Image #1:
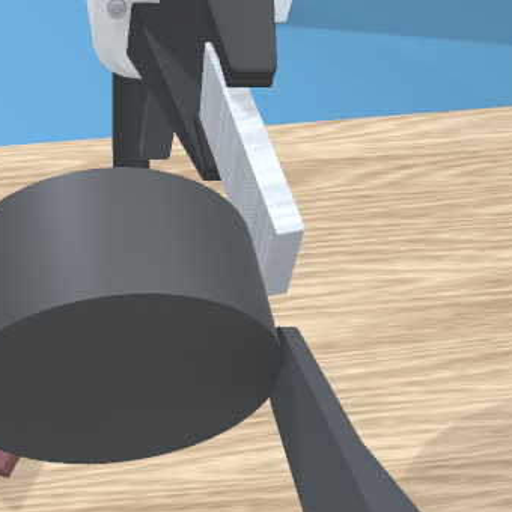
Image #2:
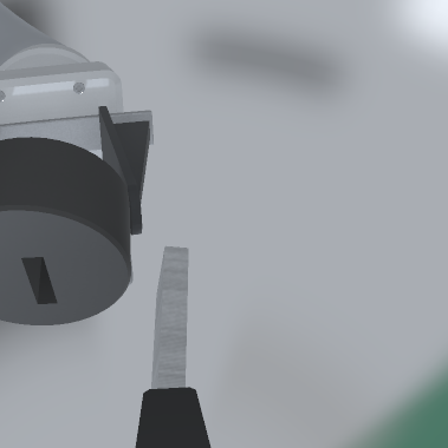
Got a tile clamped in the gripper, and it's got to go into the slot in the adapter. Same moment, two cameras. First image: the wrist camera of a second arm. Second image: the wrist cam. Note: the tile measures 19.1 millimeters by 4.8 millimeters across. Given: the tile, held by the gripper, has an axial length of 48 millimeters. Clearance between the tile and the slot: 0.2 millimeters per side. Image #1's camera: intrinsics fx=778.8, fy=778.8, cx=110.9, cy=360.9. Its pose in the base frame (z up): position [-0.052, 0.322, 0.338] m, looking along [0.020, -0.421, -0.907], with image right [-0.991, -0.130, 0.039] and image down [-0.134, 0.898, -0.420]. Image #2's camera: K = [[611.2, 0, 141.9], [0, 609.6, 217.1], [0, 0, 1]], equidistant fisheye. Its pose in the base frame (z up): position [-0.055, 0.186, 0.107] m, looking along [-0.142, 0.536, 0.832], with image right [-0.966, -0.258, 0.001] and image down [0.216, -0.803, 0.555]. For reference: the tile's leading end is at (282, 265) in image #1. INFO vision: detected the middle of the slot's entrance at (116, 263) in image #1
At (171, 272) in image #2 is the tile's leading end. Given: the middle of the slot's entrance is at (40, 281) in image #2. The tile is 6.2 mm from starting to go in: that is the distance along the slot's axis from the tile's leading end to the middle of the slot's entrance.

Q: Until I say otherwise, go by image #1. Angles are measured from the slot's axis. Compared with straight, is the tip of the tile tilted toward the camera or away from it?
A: The tip is tilted 4° away from the camera.
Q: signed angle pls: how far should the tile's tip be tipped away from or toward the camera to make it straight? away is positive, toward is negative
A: -4°
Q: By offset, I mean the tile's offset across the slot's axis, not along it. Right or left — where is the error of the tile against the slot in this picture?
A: Right
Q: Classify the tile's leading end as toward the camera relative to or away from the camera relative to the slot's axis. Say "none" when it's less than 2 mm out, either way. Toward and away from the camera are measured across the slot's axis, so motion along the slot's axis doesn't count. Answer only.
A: Away
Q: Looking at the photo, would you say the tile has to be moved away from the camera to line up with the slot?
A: No
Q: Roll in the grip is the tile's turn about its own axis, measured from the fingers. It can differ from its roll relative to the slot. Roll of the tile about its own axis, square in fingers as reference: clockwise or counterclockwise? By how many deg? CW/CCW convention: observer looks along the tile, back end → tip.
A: Clockwise, 7°
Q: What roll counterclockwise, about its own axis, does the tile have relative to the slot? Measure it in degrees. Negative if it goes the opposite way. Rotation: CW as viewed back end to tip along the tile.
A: -7
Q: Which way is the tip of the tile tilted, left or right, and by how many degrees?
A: Right, 4 degrees
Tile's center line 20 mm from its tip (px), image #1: (251, 181)
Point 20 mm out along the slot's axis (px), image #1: (103, 171)
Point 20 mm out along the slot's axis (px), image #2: (34, 356)
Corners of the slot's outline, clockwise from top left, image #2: (21, 257), (43, 256), (57, 303), (37, 304)
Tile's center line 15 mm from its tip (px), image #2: (169, 333)
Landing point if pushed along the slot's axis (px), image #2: (170, 249)
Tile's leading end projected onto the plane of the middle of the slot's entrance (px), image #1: (290, 293)
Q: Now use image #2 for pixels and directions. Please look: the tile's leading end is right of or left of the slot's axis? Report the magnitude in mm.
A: Right, 30 mm
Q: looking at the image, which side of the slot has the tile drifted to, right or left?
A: right
